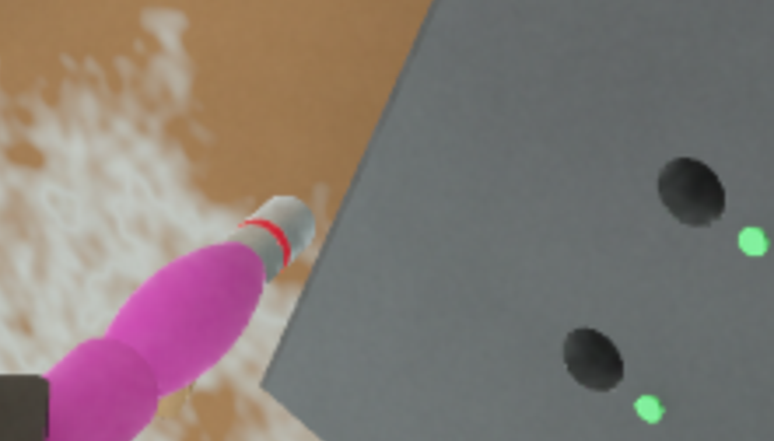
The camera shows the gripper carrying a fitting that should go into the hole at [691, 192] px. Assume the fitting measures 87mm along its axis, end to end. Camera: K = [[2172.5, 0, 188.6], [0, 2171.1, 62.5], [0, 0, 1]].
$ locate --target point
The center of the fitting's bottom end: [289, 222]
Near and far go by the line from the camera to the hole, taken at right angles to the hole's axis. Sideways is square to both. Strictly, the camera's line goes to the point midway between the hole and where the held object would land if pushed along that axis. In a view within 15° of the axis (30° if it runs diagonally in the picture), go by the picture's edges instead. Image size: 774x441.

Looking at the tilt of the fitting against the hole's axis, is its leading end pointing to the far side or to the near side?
Far side

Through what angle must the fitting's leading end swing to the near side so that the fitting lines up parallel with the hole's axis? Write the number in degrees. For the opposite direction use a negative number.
15

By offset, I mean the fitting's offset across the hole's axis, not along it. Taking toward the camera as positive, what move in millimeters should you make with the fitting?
25.0 mm

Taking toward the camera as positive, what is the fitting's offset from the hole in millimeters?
-25.0 mm

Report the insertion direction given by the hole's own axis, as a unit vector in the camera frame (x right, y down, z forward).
[0.64, -0.33, 0.69]

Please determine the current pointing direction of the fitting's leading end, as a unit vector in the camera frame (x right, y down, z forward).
[0.42, -0.28, 0.86]

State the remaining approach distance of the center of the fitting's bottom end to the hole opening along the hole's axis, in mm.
9.5 mm

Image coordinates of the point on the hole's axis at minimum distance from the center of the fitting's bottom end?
[621, 245]

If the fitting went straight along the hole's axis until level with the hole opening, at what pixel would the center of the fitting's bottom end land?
[363, 176]

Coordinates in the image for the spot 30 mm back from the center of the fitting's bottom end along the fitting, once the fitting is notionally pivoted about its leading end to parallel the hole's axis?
[11, 395]

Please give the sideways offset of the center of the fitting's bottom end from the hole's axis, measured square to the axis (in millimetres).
28.9 mm
